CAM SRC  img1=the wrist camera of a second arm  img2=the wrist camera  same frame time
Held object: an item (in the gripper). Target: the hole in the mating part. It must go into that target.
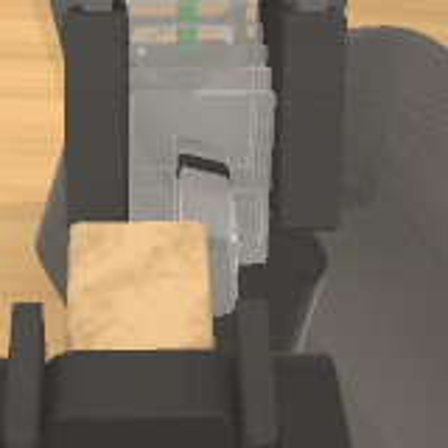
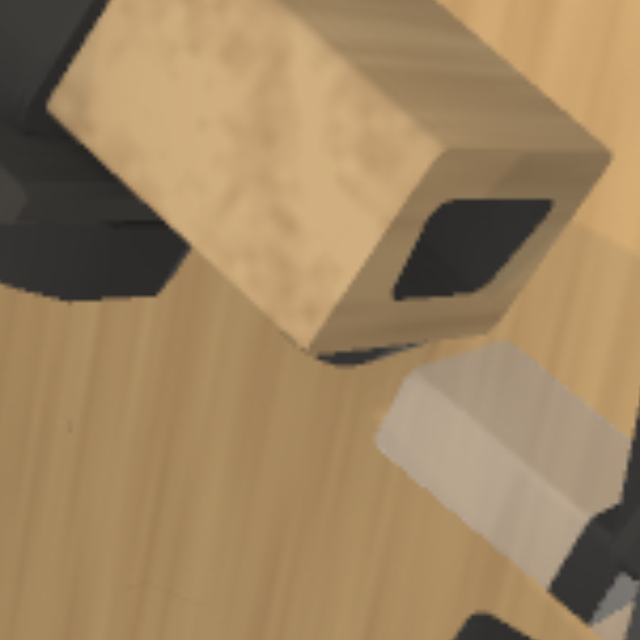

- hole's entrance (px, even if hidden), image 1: [138, 299]
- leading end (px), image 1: [210, 277]
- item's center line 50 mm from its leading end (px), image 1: [183, 25]
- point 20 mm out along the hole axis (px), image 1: [136, 163]
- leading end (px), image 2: [435, 392]
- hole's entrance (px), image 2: [468, 248]
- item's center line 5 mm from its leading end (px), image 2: [518, 460]
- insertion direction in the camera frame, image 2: [-0.73, -0.63, 0.25]
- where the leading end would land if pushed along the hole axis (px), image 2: [395, 354]
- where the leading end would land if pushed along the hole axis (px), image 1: [211, 297]

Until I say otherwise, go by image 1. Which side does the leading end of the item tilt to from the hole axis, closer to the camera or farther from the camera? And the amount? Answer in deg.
closer, 5 deg

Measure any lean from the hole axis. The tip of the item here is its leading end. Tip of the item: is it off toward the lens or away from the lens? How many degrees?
Toward the lens, 5°

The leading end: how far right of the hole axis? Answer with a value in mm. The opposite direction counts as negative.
6.2

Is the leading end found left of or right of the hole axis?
right

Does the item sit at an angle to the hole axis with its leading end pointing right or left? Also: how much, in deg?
right, 1 deg

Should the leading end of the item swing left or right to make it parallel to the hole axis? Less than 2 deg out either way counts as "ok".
ok

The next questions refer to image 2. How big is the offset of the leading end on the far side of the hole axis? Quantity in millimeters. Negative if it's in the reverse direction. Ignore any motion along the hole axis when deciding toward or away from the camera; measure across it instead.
2.3

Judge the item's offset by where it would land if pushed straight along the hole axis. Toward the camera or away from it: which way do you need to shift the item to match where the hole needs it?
Toward
